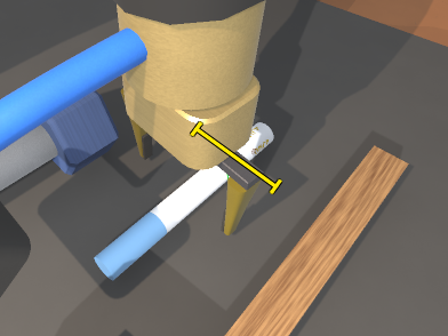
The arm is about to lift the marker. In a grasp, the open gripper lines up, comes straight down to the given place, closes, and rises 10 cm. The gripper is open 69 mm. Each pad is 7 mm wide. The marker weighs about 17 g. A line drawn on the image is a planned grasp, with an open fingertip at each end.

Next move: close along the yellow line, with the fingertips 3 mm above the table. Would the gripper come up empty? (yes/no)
no
